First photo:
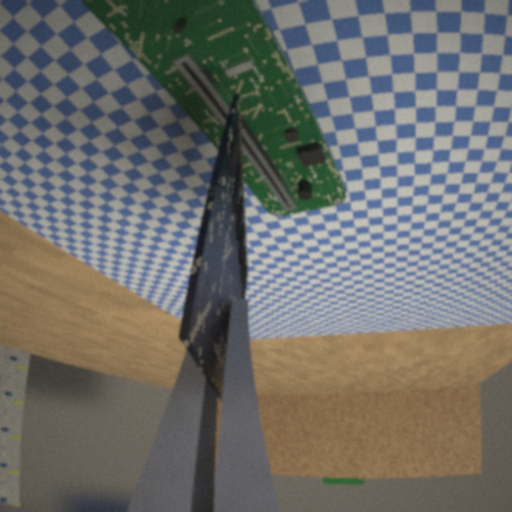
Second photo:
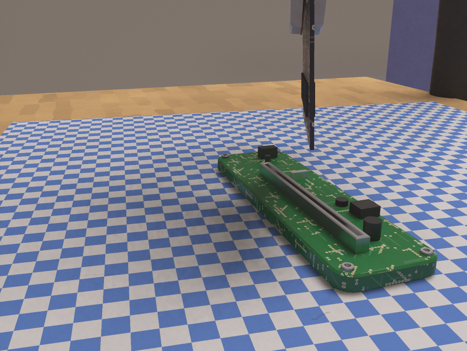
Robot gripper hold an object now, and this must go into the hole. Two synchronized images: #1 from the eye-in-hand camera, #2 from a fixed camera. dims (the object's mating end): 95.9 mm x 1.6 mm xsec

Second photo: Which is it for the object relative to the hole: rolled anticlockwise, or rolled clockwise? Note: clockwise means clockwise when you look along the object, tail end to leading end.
clockwise
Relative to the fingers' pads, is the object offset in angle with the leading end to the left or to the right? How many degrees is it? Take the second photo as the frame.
right, 5°
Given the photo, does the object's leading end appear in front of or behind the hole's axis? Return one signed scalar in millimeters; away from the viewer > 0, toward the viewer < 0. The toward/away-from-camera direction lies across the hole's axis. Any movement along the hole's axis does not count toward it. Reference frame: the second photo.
0.0
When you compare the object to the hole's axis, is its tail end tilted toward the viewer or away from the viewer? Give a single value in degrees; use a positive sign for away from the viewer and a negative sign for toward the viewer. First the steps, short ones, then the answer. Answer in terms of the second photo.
If it were straight, the object would be seen about 76° from end-on
It's seen about 81° from end-on
Its tail end leans 81 - 76 = 5° away from the viewer, so its leading end points toward the viewer
=> +5
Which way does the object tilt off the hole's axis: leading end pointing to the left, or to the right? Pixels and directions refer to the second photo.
right
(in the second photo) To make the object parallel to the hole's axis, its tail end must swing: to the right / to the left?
right
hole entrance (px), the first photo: [247, 147]
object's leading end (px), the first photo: [243, 204]
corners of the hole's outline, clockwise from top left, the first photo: [183, 68], [188, 65], [290, 205], [286, 206]
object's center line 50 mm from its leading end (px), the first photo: [225, 330]
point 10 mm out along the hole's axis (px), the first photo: [246, 164]
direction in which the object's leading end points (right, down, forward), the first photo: [0.08, -0.93, 0.36]
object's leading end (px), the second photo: [307, 128]
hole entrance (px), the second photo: [304, 192]
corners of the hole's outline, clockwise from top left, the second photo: [265, 164], [268, 164], [359, 232], [355, 233]
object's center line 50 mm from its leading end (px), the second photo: [307, 14]
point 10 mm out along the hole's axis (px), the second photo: [305, 172]
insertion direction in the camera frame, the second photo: [0.00, 0.95, 0.33]
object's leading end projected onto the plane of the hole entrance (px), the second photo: [304, 192]
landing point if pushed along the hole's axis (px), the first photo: [247, 147]
